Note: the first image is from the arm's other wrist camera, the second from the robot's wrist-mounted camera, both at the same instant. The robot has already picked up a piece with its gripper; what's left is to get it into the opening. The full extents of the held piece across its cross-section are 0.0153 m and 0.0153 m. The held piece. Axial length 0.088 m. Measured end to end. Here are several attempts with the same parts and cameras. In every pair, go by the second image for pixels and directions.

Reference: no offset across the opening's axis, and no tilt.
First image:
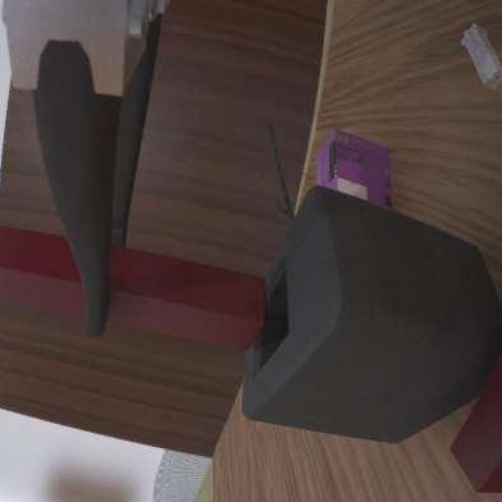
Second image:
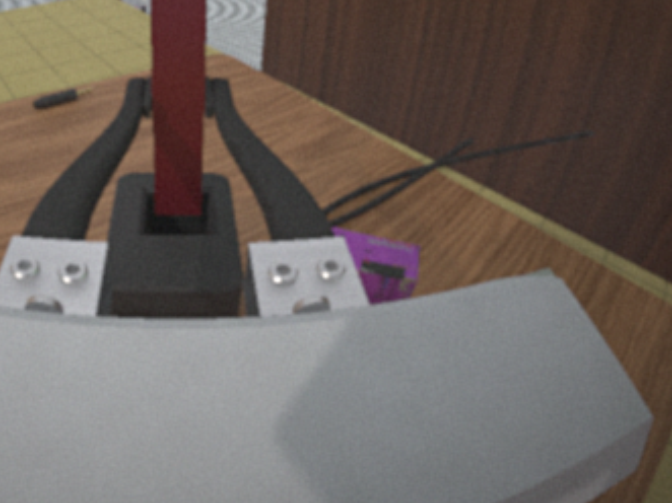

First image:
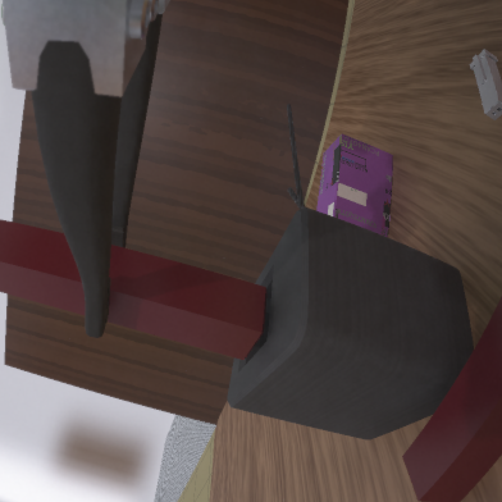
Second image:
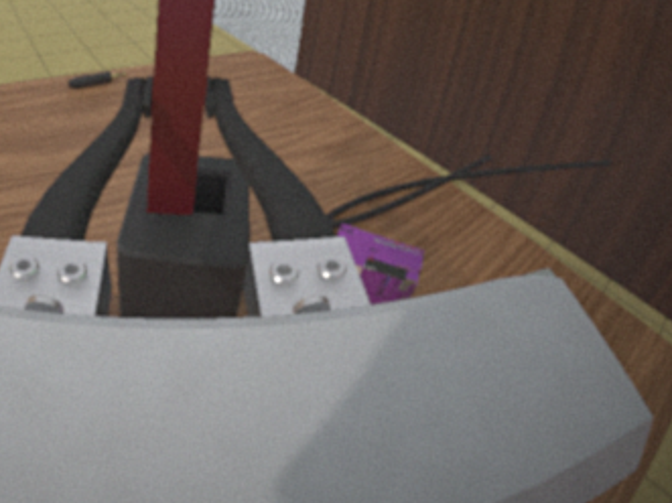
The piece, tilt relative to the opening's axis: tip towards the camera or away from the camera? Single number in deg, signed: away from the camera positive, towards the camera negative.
0
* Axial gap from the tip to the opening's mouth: 3.1 mm

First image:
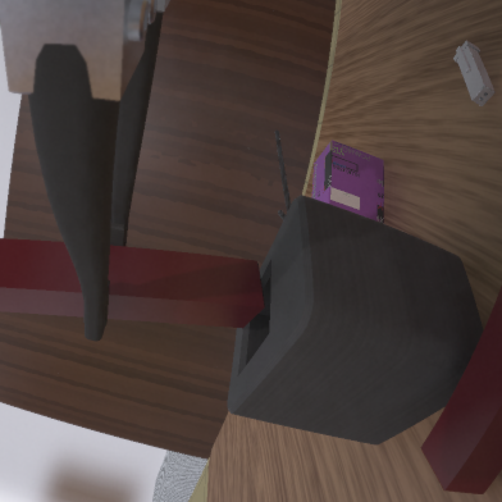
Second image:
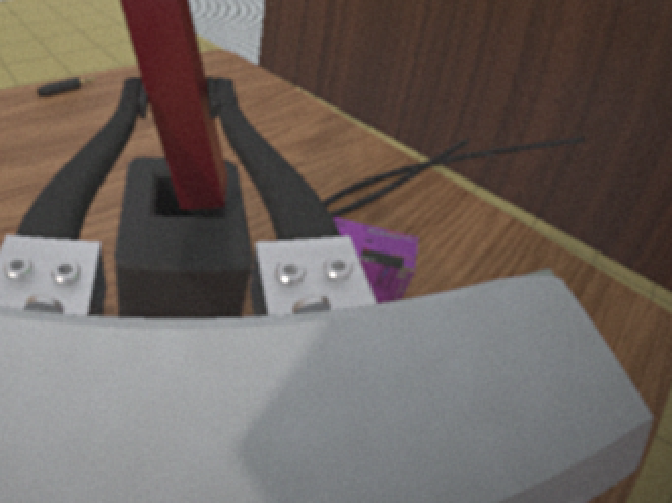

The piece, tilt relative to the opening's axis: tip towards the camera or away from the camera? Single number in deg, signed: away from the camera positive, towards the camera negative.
+5
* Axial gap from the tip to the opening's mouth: 2.5 mm

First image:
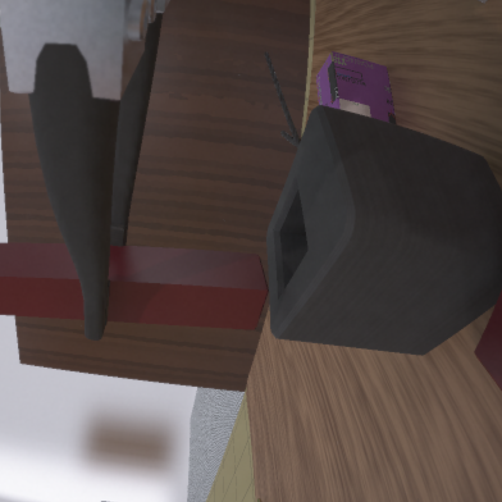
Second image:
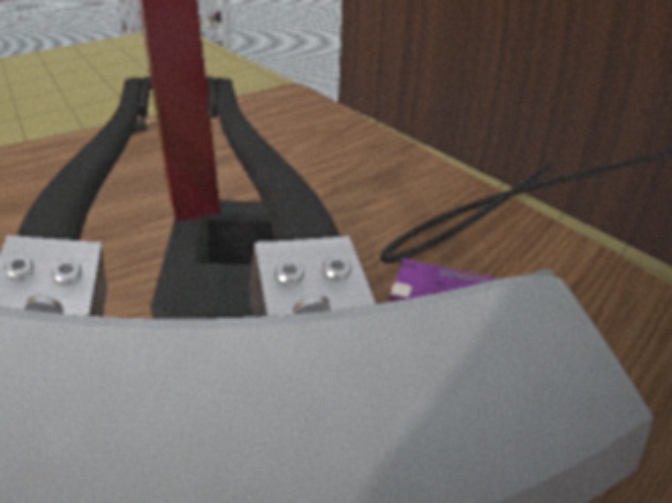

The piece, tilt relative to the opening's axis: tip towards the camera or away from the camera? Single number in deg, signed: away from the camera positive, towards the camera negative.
0
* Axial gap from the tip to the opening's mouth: 7.9 mm

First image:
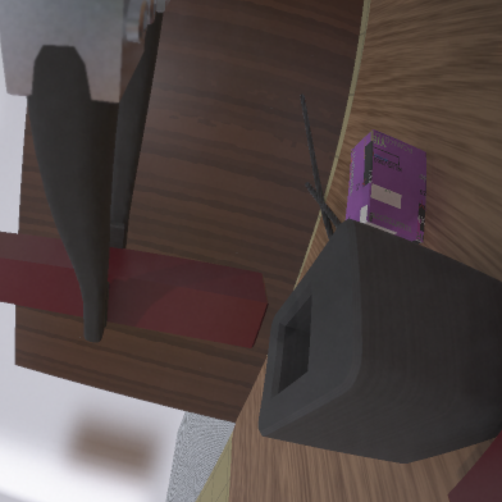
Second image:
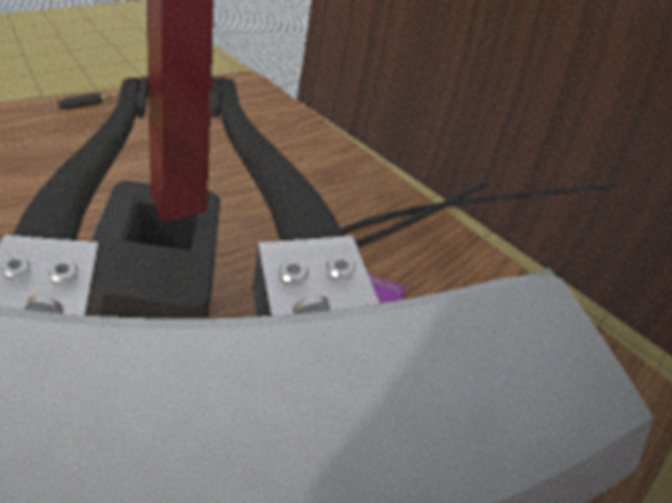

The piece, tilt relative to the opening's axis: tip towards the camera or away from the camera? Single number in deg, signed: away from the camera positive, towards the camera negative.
-2
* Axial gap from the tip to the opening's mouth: 12.0 mm
